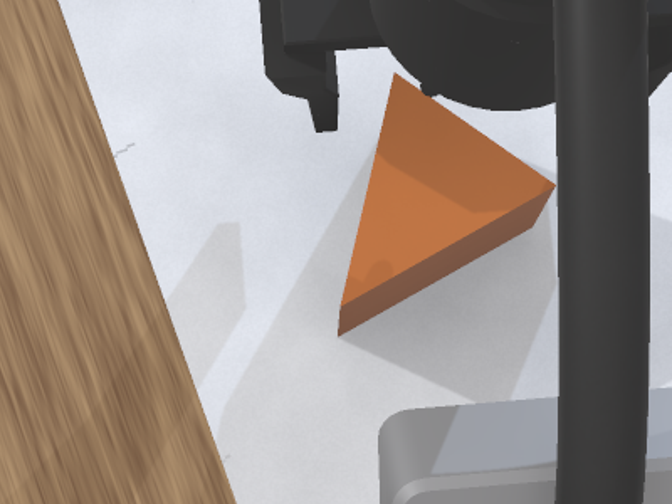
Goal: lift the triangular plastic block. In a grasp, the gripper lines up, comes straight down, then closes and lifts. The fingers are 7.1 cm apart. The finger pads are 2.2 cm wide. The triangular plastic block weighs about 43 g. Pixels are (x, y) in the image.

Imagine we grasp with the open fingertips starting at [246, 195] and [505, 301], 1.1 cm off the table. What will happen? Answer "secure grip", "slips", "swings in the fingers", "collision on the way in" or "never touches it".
secure grip
